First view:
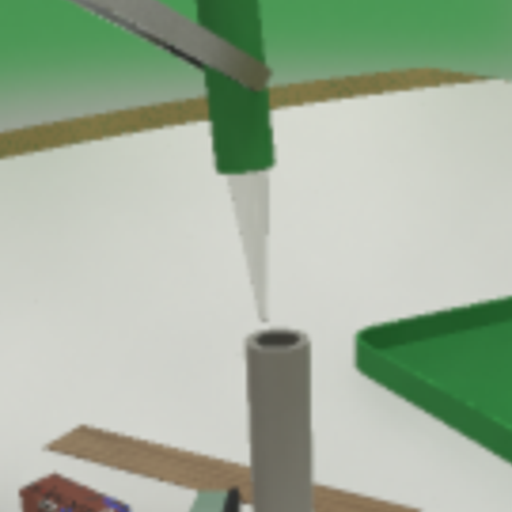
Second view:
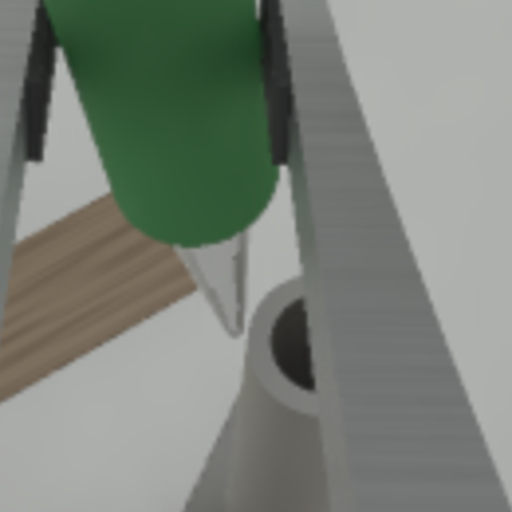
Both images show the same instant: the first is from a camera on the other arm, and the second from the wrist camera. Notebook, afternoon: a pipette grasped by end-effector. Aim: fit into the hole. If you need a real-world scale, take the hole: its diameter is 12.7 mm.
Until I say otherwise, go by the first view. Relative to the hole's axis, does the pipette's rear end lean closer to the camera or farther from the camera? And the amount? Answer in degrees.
farther, 6°

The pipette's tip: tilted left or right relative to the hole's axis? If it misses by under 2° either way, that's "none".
right

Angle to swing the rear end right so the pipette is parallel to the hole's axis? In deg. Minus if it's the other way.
5

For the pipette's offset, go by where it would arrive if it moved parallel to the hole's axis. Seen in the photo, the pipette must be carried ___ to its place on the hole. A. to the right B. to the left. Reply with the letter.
A

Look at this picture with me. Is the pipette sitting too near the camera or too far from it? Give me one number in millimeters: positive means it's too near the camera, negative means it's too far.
-10 mm

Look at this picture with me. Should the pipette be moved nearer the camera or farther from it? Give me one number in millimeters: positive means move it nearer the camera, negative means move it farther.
+10 mm
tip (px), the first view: [264, 321]
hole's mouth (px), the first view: [277, 339]
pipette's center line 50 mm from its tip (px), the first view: [243, 148]
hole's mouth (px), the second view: [322, 343]
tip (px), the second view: [234, 328]
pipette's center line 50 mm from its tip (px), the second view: [188, 144]
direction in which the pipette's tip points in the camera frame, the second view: [0.13, 0.52, 0.84]
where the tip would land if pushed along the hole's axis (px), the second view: [234, 334]
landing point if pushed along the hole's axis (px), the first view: [264, 327]
